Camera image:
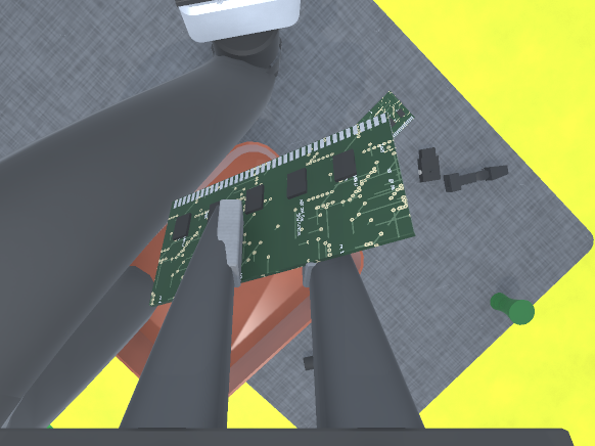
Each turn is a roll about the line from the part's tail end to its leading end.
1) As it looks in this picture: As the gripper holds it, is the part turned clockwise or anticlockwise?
anticlockwise
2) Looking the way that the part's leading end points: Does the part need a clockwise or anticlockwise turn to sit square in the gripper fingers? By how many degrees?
clockwise, 31°
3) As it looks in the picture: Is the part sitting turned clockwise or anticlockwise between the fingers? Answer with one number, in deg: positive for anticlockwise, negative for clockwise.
+31
